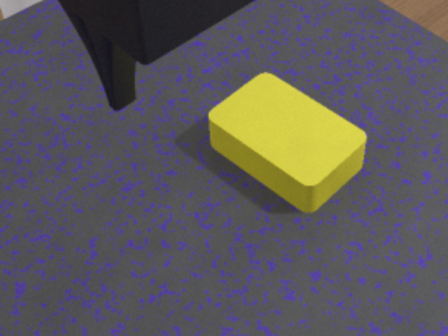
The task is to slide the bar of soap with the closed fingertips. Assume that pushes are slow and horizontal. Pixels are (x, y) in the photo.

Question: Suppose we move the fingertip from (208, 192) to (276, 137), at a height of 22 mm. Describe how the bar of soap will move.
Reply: It slides along with almost no turn.
